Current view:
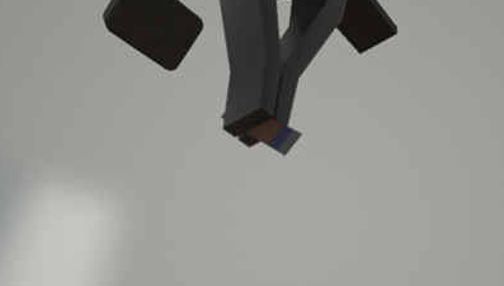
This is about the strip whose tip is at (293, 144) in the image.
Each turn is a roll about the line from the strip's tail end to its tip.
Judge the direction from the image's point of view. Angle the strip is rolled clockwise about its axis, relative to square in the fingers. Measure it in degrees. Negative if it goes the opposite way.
5
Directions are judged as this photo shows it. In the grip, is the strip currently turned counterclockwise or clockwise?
Clockwise
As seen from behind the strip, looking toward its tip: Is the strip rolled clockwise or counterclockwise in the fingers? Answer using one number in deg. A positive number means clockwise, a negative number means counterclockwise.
-5
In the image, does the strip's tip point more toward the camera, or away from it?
Toward
